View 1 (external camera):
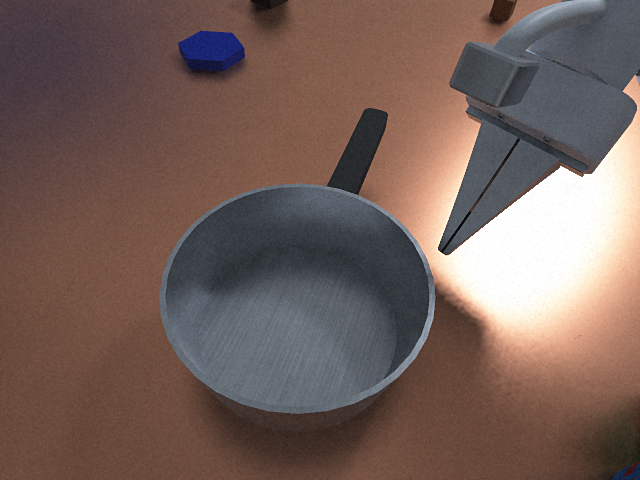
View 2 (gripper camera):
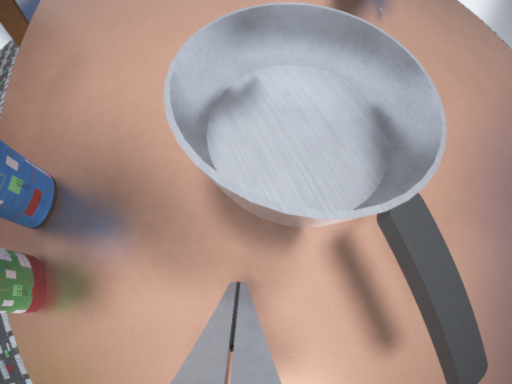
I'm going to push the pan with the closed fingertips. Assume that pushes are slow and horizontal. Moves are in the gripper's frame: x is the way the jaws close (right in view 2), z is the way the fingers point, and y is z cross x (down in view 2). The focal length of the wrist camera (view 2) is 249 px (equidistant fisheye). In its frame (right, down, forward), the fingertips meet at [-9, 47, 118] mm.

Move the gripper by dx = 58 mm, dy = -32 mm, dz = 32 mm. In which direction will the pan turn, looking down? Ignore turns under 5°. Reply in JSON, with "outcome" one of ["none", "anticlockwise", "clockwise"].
{"outcome": "anticlockwise"}
